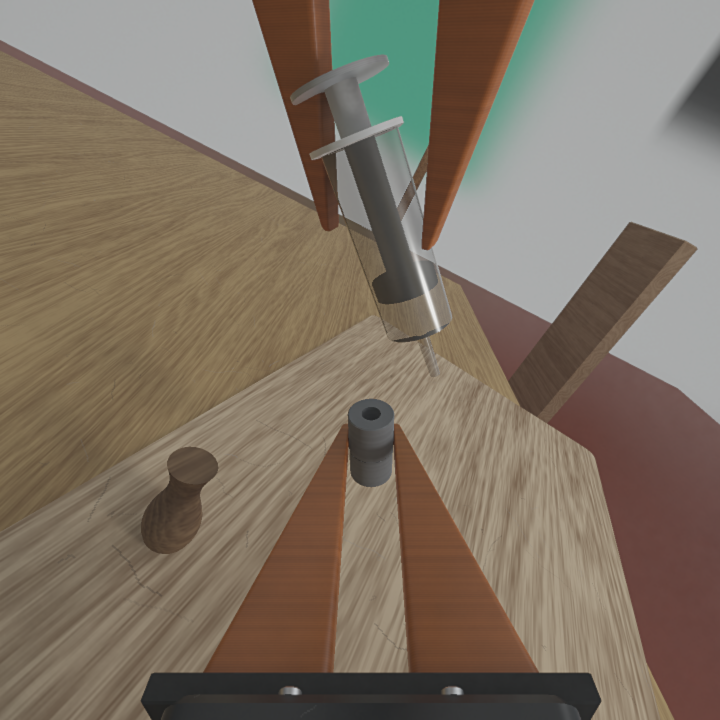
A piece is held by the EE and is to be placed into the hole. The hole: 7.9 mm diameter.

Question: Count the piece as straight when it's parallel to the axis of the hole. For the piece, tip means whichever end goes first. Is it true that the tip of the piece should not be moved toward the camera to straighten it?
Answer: Yes
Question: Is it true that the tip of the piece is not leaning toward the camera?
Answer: No
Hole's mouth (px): [371, 413]
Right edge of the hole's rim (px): [380, 414]
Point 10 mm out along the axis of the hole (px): [371, 394]
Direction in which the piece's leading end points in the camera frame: [0.34, 0.84, 0.42]
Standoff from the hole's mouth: 21 mm
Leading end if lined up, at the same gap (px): [371, 372]
